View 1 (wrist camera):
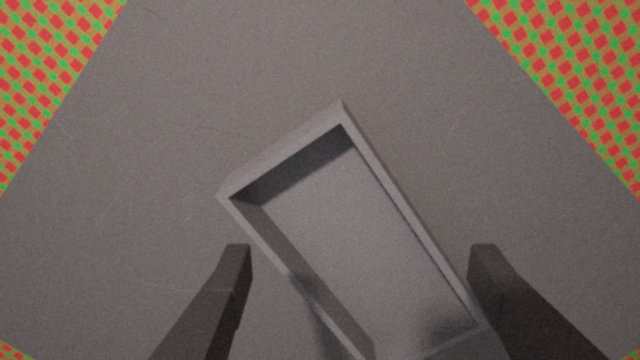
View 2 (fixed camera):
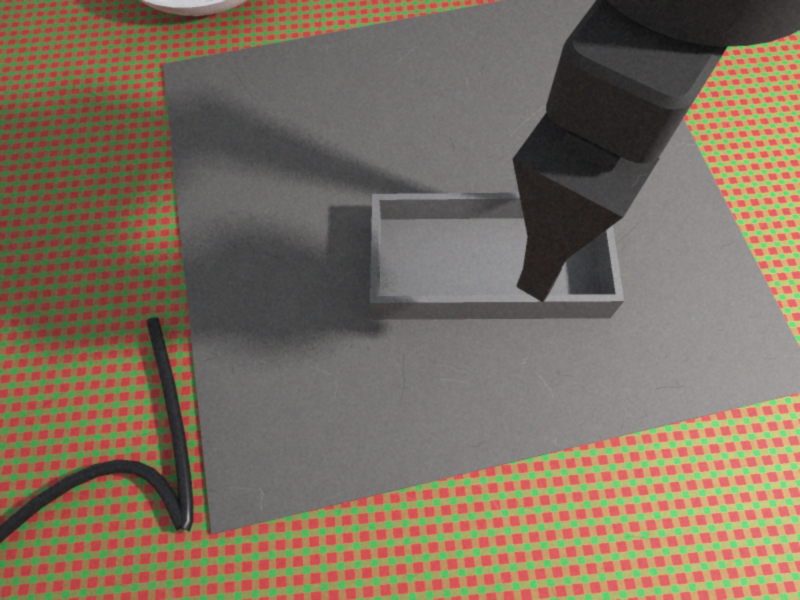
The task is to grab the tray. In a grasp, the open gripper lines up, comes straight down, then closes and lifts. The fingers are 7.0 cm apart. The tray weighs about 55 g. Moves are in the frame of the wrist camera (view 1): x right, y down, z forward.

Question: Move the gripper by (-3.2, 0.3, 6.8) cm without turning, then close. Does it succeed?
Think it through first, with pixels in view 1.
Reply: Open fingertips: (212, 239) and (351, 239)
Their height above the table: 1.1 cm
Way in: clear.
The fingers overlap it by 1.4 cm from their tips.
Width at the pads: 1.2 cm
Once gripped, the pads press on it head-on.
Weight: about 55 g
Center of mass: (359, 247), 4.2 cm horizontally from the middle of where it's gripped
The pads can hold that.
Answer: Yes

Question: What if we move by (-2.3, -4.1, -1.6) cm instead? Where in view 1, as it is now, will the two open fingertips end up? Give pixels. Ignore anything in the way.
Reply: (159, 130) and (406, 129)

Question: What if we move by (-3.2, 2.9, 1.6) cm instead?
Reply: (171, 332) and (362, 333)
